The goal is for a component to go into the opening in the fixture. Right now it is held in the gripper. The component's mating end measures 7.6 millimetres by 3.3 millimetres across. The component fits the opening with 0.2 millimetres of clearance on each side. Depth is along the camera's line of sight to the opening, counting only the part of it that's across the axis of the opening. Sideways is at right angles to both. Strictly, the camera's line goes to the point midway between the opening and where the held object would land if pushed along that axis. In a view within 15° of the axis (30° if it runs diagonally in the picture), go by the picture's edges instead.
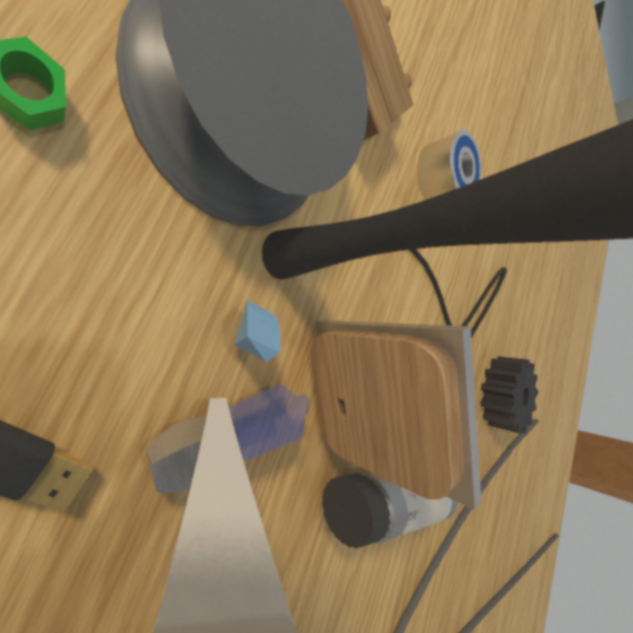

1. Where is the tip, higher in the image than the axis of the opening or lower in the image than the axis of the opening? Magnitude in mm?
Higher, 7.7 mm
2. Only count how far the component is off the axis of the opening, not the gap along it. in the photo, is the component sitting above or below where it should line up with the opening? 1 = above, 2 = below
1
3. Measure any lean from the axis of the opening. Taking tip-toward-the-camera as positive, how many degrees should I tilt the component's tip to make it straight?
-4 degrees
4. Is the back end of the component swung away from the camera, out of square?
Yes
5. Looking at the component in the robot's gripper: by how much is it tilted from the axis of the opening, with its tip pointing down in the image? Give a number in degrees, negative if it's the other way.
3
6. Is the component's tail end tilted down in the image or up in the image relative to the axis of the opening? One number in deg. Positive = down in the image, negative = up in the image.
-3
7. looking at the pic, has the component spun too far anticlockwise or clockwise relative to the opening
clockwise
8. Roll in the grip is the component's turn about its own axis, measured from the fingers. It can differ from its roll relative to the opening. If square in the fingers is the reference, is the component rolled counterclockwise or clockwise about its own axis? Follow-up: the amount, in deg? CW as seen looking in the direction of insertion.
0°
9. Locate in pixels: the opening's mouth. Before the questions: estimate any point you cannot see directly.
(341, 408)
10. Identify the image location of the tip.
(306, 403)
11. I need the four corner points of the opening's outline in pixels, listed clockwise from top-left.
(337, 398), (344, 400), (346, 418), (339, 415)
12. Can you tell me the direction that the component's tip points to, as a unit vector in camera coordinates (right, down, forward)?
[0.86, -0.21, 0.46]
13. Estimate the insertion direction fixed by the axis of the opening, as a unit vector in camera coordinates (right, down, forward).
[0.82, -0.21, 0.53]
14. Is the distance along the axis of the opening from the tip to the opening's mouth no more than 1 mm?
No
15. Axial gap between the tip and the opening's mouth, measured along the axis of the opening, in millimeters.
15.9 mm
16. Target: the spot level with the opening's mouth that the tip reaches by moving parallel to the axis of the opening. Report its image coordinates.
(333, 390)
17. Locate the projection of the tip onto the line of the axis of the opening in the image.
(314, 423)
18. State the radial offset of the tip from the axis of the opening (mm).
7.8 mm
